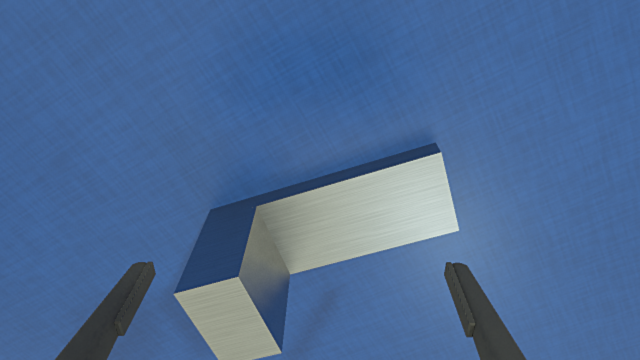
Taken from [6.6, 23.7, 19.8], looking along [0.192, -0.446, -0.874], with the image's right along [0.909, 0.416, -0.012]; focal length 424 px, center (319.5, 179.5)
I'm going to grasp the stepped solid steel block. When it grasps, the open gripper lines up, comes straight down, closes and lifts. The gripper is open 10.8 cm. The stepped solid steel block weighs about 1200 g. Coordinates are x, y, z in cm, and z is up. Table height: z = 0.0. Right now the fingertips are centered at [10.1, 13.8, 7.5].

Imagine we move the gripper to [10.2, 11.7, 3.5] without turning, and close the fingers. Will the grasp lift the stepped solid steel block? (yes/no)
no

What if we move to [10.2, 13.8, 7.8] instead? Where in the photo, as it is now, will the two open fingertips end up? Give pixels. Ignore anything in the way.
[153, 273] and [448, 274]

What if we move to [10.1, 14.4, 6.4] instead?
[168, 237] and [445, 237]
